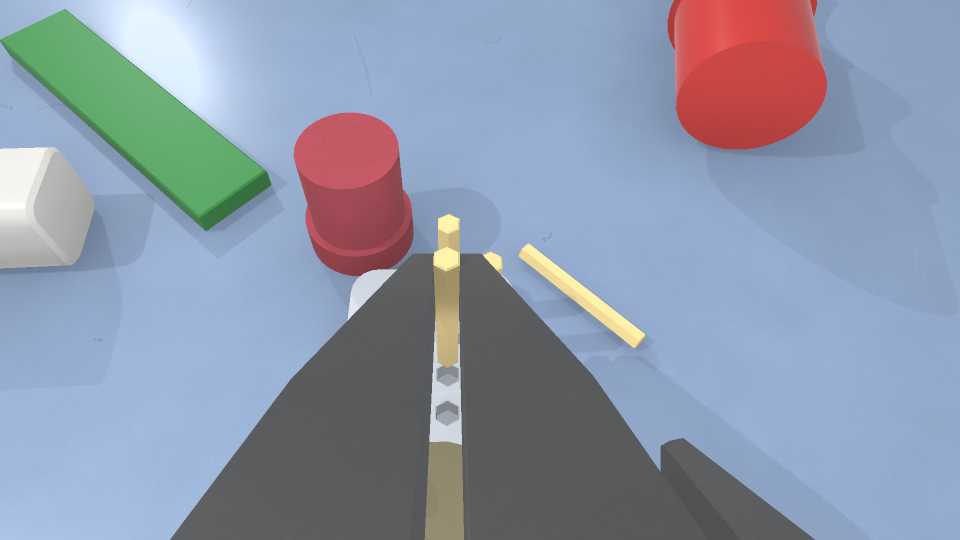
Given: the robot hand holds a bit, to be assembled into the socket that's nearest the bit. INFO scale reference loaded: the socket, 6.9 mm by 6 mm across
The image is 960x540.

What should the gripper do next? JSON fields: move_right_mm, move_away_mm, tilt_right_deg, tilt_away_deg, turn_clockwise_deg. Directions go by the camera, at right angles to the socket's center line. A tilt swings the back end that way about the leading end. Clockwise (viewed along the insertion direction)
{"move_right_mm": 0.0, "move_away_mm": -0.1, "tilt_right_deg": 0, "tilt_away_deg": 0, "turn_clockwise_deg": 0}
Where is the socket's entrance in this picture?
(448, 373)
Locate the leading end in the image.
(447, 357)
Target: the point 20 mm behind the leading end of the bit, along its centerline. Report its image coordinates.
(447, 322)
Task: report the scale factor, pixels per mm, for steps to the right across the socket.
3.6
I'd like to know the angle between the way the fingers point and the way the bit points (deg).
54
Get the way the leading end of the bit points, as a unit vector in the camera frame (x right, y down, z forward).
[-0.04, 0.54, 0.84]
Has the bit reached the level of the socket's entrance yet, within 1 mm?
no
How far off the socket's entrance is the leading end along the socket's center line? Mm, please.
10.5 mm
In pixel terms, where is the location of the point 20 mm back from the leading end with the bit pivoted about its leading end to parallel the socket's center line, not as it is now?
(447, 322)
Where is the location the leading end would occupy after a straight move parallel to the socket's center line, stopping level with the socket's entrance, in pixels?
(447, 373)
